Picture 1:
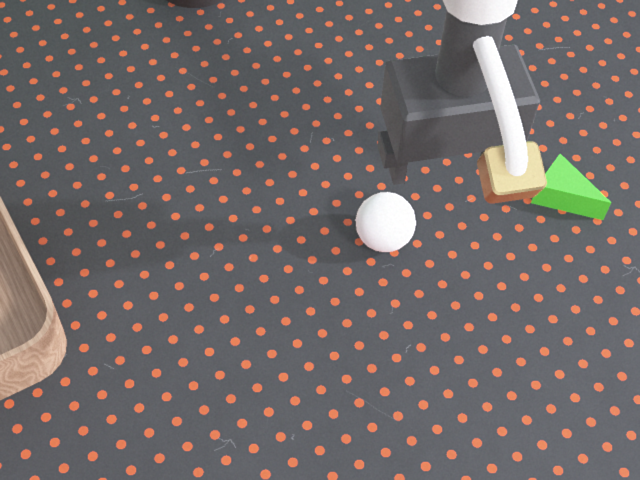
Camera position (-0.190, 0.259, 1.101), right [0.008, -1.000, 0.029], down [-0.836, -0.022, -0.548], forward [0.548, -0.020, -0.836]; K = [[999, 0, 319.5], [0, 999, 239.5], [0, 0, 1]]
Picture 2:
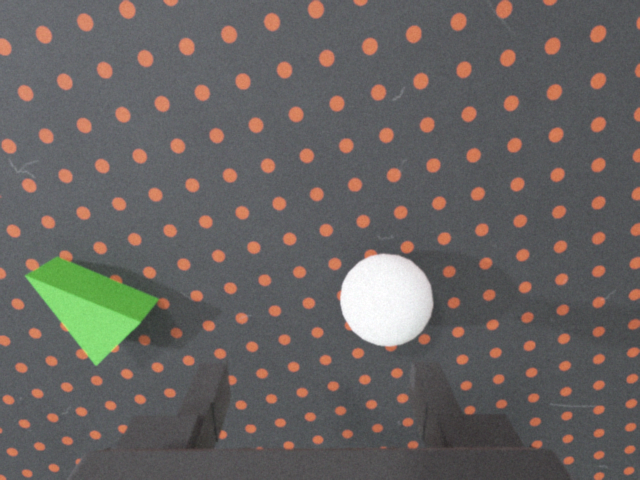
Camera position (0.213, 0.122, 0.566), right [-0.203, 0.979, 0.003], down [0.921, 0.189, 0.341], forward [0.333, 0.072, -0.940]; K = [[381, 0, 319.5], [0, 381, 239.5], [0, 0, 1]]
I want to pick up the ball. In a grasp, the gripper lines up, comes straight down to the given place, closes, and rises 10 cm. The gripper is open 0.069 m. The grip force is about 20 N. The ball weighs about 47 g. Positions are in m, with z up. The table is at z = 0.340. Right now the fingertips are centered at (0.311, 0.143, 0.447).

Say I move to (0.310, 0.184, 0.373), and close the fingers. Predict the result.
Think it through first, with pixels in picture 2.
Open fingertips: (330, 302) and (450, 301)
Their height above the table: 0.033 m
Way in: clear.
The fingers overlap it by 0.020 m from their tips.
Width at the pads: 0.051 m
Once gripped, the pads press on it about 10° from head-on.
Weight: about 47 g
Center of mass: (385, 299), 0.002 m horizontally from the middle of where it's gripped
The pads can hold that.
Answer: It's held firmly, and lifts cleanly.

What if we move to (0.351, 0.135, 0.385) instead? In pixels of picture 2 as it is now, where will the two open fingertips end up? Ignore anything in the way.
(231, 358) and (352, 357)

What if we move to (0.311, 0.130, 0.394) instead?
(228, 304) and (363, 303)

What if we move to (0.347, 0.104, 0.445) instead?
(125, 431) and (292, 430)

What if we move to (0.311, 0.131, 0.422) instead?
(217, 335) and (372, 335)
